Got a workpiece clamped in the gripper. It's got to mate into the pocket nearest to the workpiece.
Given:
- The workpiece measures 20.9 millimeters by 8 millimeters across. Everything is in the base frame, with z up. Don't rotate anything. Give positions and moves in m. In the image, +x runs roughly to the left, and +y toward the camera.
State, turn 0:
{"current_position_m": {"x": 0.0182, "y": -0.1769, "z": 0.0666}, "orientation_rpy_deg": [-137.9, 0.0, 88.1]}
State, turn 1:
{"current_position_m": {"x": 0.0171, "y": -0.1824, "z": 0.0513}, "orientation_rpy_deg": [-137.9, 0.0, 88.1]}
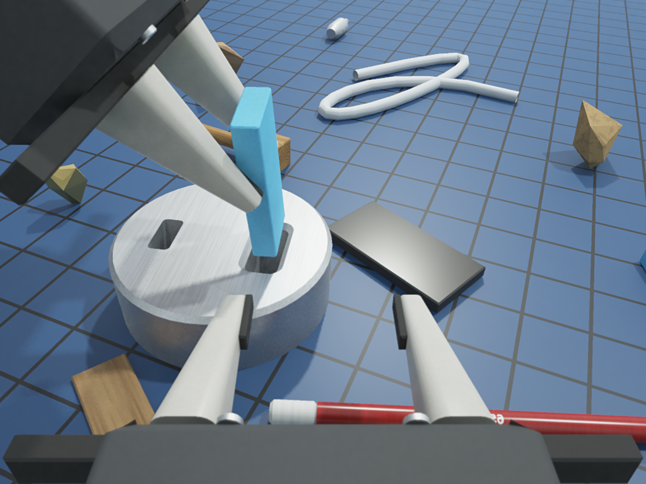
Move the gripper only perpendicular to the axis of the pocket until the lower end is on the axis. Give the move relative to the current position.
{"x": 0.0010, "y": -0.0001, "z": 0.0000}
